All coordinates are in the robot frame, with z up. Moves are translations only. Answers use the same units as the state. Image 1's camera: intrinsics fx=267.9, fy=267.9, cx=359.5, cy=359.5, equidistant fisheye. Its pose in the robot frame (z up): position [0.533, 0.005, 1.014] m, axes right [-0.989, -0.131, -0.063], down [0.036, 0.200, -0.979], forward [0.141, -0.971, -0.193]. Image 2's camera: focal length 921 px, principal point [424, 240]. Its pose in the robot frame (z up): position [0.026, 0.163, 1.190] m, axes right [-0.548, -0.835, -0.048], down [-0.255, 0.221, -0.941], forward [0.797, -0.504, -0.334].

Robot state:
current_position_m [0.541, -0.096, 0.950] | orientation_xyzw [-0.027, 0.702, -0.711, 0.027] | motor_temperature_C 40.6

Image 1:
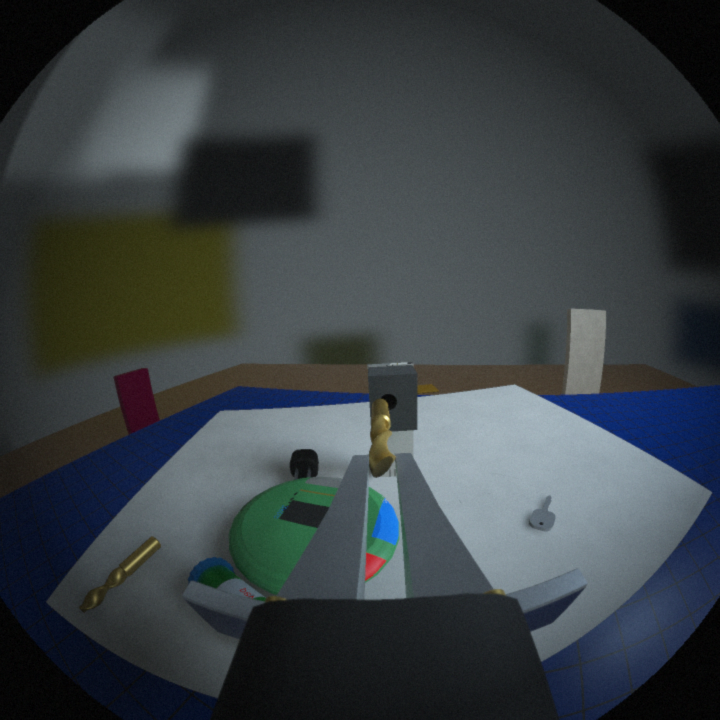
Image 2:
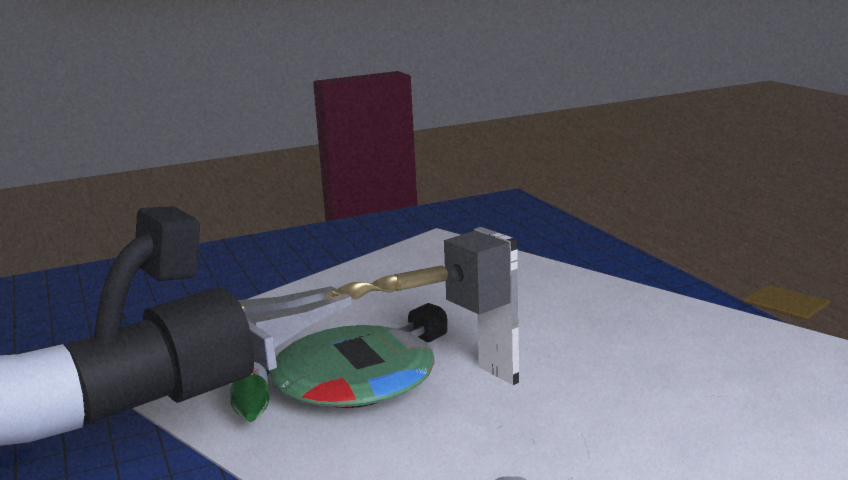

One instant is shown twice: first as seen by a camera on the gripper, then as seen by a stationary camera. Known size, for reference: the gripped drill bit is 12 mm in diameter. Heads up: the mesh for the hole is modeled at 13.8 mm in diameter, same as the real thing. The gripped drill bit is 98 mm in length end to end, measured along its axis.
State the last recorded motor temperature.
40.6 C
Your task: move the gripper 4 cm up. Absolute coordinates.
[0.541, -0.096, 0.990]
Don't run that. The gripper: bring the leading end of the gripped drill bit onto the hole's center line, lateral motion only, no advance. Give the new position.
[0.534, -0.097, 0.950]
